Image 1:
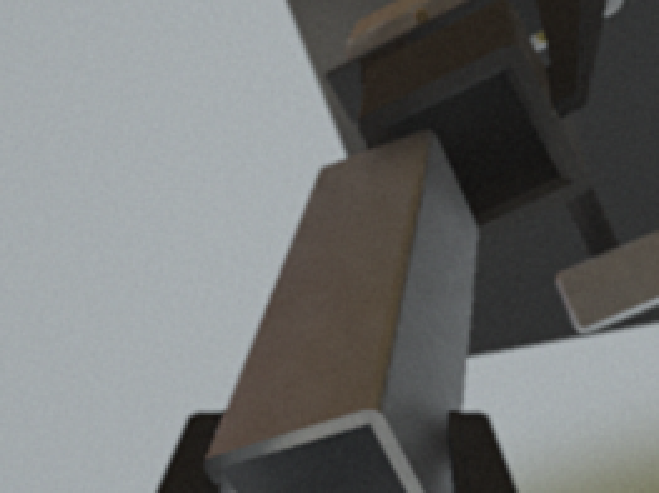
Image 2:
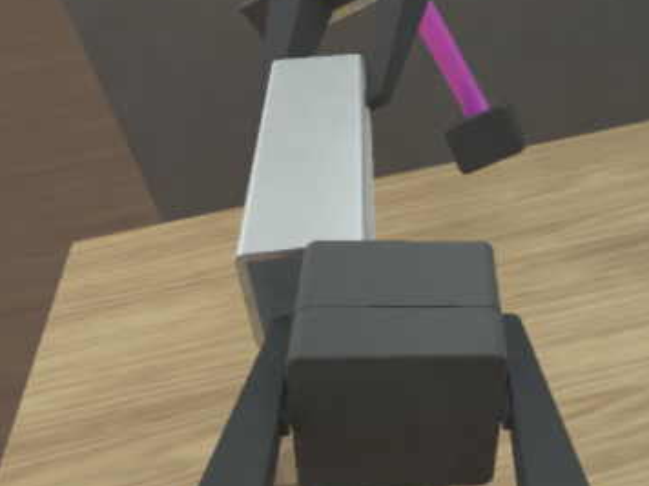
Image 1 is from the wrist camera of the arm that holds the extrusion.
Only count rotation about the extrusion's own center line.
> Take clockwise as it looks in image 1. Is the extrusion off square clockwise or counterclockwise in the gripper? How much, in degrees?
Counterclockwise, 26°
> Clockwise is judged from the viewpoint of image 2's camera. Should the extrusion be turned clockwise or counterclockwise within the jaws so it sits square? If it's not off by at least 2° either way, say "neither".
Counterclockwise
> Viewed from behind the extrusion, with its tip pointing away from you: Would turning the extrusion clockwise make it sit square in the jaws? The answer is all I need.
Yes
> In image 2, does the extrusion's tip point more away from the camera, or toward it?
Toward
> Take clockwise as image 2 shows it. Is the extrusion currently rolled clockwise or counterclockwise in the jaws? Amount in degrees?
Clockwise, 26°
